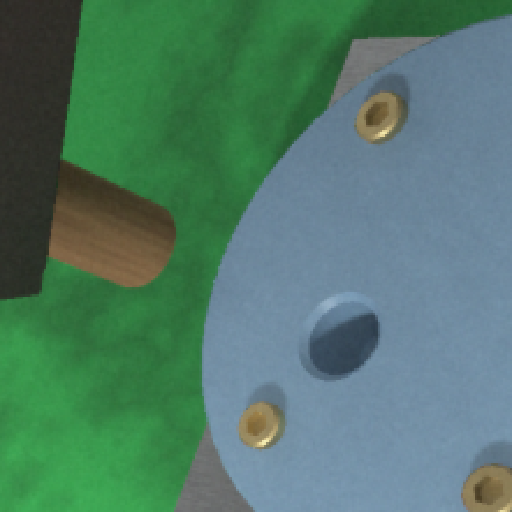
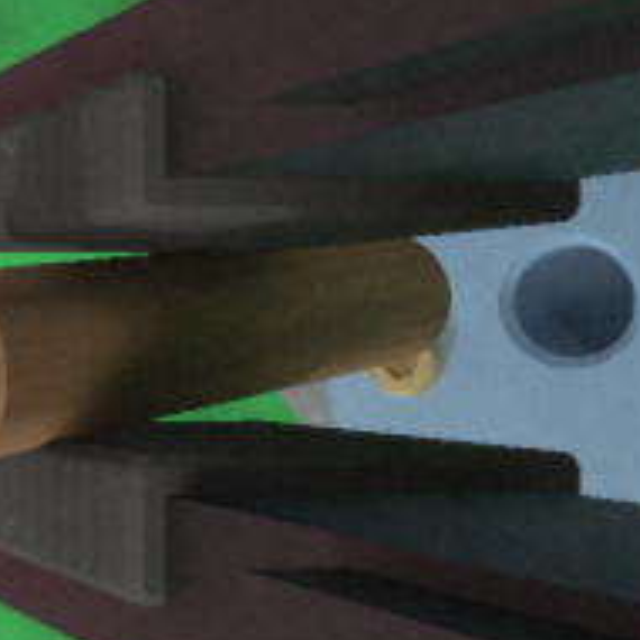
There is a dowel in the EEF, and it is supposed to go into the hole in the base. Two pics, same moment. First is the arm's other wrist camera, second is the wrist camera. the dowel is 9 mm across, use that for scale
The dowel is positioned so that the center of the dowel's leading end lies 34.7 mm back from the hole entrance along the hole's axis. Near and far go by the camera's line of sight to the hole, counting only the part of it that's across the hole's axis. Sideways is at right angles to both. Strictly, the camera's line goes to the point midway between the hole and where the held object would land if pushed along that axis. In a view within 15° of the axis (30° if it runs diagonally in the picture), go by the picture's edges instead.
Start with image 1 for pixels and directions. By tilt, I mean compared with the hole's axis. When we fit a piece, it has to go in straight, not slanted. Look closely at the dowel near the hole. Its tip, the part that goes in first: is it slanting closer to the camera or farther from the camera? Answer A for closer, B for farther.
B
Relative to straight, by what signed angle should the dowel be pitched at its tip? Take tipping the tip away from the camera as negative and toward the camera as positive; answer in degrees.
+2°
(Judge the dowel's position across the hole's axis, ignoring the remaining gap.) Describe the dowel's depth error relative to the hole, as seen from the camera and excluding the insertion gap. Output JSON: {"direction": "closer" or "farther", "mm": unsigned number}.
{"direction": "farther", "mm": 1.5}
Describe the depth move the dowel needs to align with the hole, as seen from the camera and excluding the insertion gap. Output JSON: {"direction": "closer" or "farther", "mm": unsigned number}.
{"direction": "closer", "mm": 1.5}
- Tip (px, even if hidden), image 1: (146, 248)
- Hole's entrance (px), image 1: (338, 336)
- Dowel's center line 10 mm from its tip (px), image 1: (84, 221)
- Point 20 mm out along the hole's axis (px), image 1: (240, 289)
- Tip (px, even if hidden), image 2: (388, 297)
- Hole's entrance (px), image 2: (569, 301)
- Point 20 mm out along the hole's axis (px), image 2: (482, 306)
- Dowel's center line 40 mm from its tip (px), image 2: (80, 347)
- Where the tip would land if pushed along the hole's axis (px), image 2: (554, 289)
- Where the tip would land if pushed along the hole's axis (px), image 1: (328, 335)
